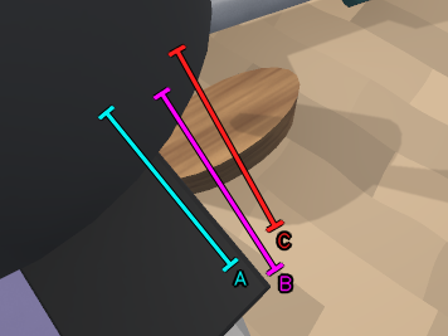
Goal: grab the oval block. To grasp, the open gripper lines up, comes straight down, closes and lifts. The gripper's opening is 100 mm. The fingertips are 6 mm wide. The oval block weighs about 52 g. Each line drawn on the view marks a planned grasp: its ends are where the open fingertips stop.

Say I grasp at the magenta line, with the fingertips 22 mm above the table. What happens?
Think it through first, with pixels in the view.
Open fingertips: (161, 93) and (275, 269)
Way in: clear.
The fingers overlap it by 16 mm from their tips.
Width at the pads: 32 mm
Once gripped, the pads press on it about 10° from head-on.
Weight: about 52 g
Center of mass: (225, 134), 15 mm horizontally from the middle of where it's gripped
The pads can hold that.
Answer: It's held firmly, and lifts cleanly.
